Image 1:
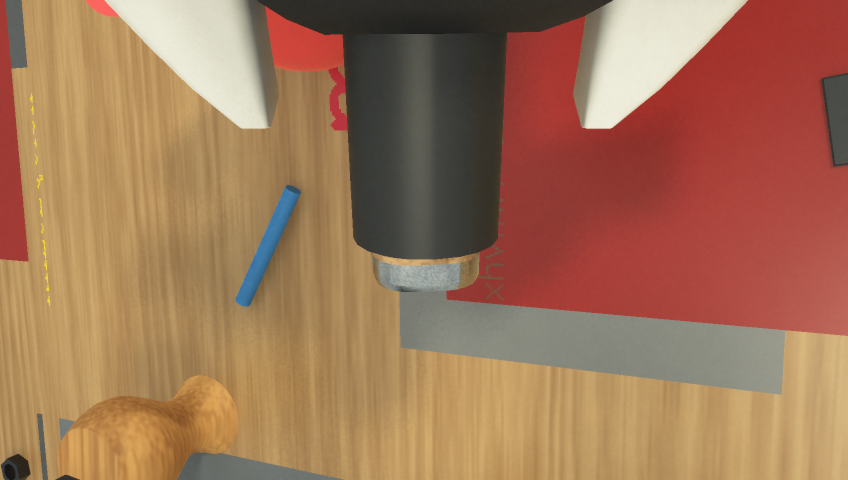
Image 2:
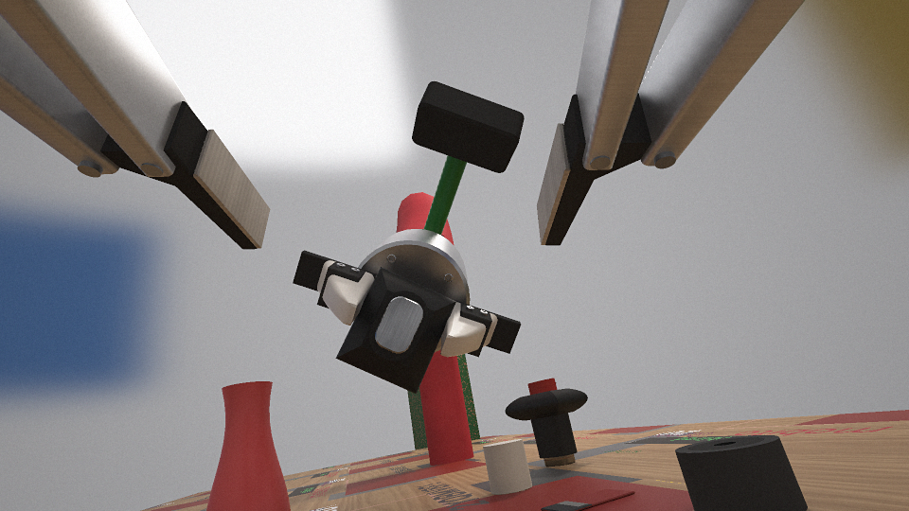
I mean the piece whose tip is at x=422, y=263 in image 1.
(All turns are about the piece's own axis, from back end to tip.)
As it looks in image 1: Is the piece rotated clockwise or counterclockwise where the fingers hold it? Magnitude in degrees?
6 degrees counterclockwise
